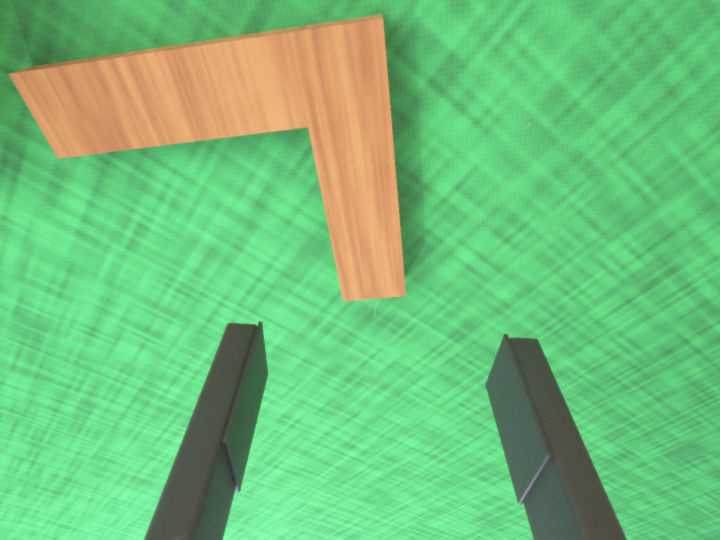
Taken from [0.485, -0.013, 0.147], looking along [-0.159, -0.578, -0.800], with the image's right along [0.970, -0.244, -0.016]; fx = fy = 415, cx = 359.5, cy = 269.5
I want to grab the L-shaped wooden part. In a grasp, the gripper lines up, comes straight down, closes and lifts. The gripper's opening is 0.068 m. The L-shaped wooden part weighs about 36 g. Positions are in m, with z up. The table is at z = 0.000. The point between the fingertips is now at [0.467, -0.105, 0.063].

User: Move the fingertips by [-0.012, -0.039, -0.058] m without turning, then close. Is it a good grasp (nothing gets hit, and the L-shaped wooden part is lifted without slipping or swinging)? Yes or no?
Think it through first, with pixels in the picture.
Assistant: Open fingertips: [296, 315] and [442, 322]
Their height above the table: 0.006 m
Way in: clear.
Between the pads: nothing. They close 0.004 m to the side of it.
Answer: No
